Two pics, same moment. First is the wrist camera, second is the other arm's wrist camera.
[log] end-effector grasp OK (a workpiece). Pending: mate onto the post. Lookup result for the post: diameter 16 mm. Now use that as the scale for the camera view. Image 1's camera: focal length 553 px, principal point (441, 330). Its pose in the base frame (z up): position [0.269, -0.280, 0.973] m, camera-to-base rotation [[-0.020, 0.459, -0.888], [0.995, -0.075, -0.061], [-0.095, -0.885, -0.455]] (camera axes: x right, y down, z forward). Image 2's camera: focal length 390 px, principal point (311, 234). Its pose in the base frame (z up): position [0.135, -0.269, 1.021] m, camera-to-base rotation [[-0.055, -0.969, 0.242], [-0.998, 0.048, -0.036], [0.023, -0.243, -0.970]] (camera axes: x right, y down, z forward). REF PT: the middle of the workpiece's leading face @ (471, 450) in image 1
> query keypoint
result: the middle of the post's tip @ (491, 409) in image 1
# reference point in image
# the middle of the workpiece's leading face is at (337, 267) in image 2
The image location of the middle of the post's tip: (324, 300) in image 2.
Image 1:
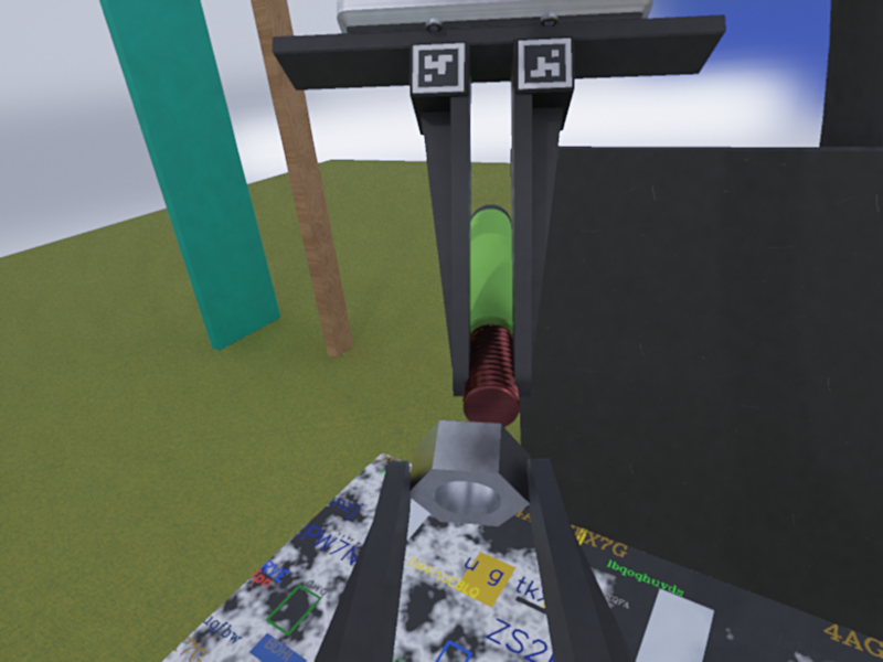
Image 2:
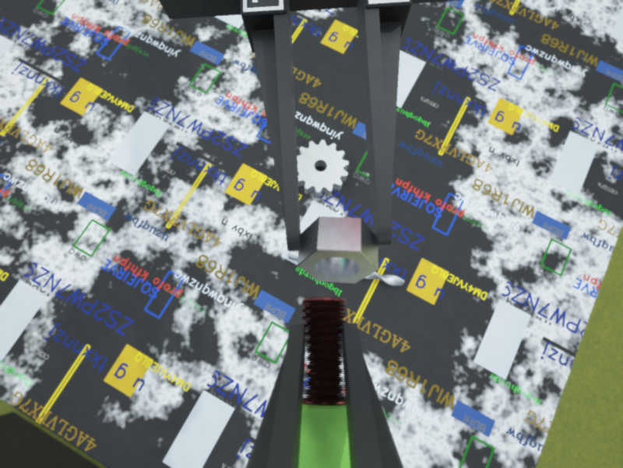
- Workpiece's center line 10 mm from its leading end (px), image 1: (468, 485)
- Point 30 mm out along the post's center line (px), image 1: (491, 495)
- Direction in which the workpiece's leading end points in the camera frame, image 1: [0.12, -0.71, 0.70]
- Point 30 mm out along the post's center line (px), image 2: (323, 219)
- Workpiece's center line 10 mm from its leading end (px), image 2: (338, 244)
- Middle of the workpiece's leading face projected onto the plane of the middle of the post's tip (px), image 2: (338, 301)
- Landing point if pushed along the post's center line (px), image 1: (472, 419)

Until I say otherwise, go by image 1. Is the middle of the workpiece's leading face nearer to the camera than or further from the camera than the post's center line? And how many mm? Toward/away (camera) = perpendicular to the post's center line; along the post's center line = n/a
3.5 mm further

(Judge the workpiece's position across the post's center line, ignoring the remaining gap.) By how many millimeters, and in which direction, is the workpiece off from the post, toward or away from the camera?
3.5 mm away from the camera

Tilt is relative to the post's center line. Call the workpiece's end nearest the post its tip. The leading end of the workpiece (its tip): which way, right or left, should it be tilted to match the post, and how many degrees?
Left, 3°

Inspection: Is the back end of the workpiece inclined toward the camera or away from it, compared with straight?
The back end is inclined 13° away from the camera.

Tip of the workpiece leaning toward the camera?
Yes
